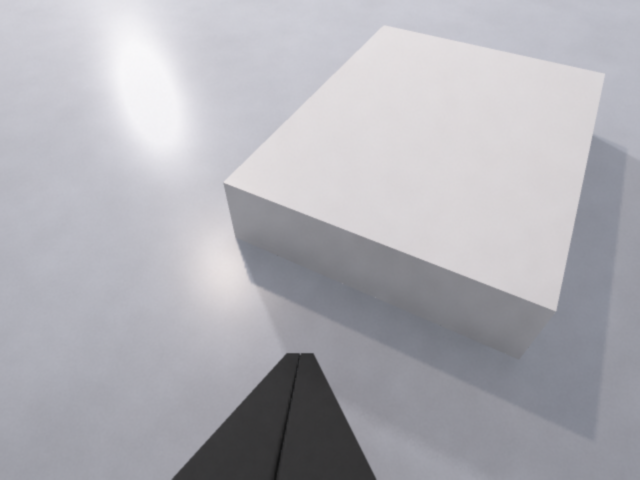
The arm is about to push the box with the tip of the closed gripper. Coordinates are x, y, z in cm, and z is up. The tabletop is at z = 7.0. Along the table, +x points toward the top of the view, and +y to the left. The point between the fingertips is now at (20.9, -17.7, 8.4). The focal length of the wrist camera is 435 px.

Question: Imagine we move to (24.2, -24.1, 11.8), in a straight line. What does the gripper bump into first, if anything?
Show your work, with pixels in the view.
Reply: Path of the gripper's tip: (300, 377) to (542, 203)
Height above the table: 1.4 cm to 4.8 cm
Nothing is in the way.
Answer: Nothing
